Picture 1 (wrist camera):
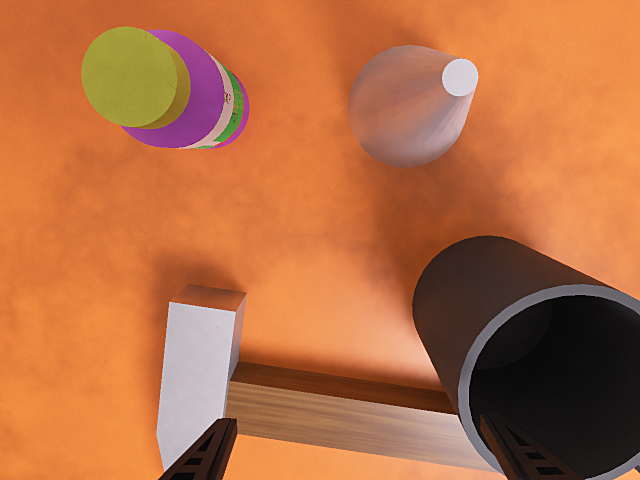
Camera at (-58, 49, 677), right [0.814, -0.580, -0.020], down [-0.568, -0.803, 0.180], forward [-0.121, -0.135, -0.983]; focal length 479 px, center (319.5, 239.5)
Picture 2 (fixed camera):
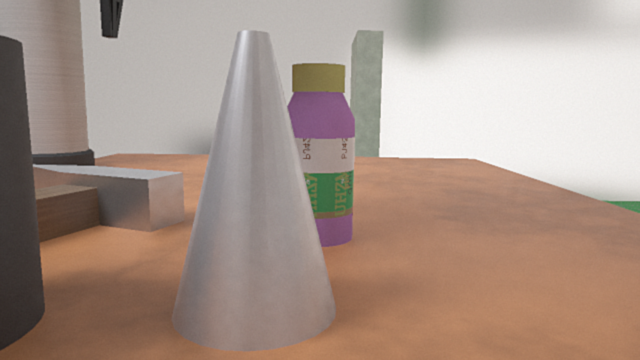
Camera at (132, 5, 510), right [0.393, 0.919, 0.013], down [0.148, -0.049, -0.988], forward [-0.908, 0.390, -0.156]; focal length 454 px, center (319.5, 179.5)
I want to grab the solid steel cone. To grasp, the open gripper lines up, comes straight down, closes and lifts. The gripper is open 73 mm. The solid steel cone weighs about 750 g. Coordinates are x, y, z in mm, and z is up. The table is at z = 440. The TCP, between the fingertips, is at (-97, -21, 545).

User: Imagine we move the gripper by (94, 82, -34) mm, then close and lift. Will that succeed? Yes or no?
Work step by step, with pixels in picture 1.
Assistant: Open fingertips: (334, 29) and (561, 20)
Their height above the table: 71 mm
Way in: clear.
Between the pads: nothing. They close 6 mm to the side of it.
Answer: No

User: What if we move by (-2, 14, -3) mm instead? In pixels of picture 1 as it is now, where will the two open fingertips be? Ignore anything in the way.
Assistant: (205, 388) and (446, 383)

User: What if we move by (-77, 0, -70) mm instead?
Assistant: (134, 427) and (290, 424)

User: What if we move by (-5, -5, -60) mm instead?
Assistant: (261, 361) and (433, 357)

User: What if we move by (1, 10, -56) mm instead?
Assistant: (249, 332) and (426, 327)
